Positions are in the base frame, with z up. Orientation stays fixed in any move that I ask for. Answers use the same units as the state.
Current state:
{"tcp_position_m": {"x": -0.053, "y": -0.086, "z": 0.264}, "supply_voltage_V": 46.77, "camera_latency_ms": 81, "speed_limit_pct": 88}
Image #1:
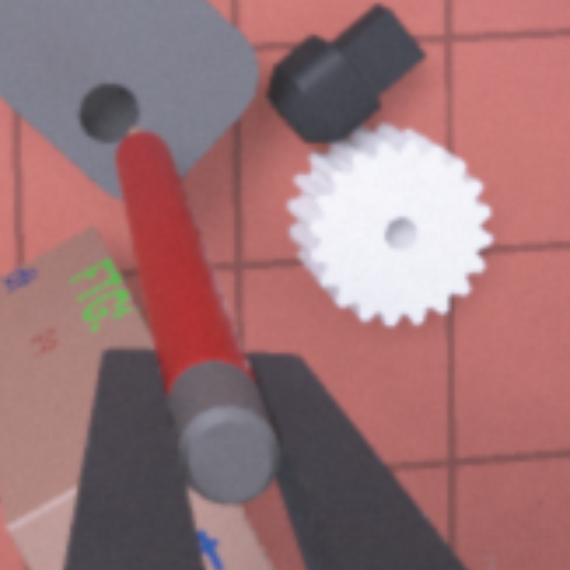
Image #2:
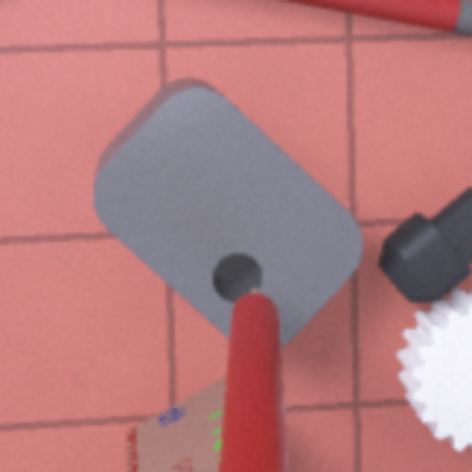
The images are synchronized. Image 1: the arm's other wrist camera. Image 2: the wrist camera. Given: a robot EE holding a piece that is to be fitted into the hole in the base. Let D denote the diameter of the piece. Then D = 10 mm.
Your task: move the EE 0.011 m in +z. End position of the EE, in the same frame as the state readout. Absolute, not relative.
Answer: {"x": -0.053, "y": -0.086, "z": 0.275}
